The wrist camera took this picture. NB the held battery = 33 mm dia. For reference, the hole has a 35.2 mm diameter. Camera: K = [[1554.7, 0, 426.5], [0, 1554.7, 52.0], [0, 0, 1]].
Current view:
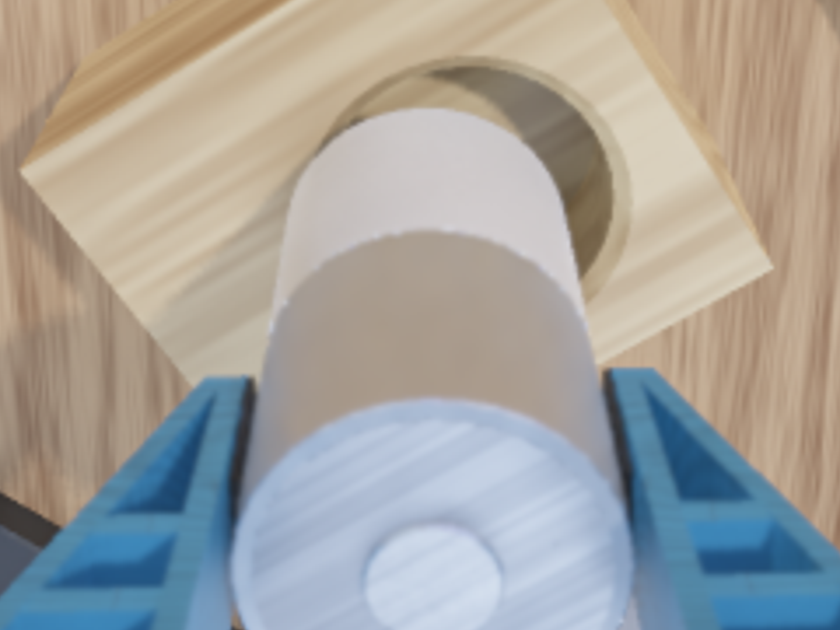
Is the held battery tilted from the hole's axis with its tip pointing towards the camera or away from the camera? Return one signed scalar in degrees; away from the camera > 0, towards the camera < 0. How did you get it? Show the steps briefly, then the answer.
If it were straight, the held battery would be seen about 27° from end-on
It's seen about 27° from end-on
Its tail end leans 27 - 27 = 0°
Final answer: 0
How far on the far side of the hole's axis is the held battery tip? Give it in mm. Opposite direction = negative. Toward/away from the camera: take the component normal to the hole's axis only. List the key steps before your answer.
Tip at x=425, y=236, hole at x=469, y=209
Gap along the axis ≈ 3.1 mm
Pushed straight in, it lands at x=425, y=224
Its miss has a component of 12.8 px away from the camera
Scale that way ≈ 7.53 px/mm
Offset = 12.8 / 7.53 = 1.7 mm
Final answer: +1.7
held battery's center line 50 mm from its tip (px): x=431, y=494
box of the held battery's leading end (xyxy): [286, 107, 564, 357]
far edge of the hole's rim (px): x=474, y=337
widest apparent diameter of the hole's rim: 293 px
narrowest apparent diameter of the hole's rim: 264 px
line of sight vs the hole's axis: 26°
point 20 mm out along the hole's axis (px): x=475, y=291
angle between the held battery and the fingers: 0°
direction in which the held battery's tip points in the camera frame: [-0.01, -0.34, 0.94]
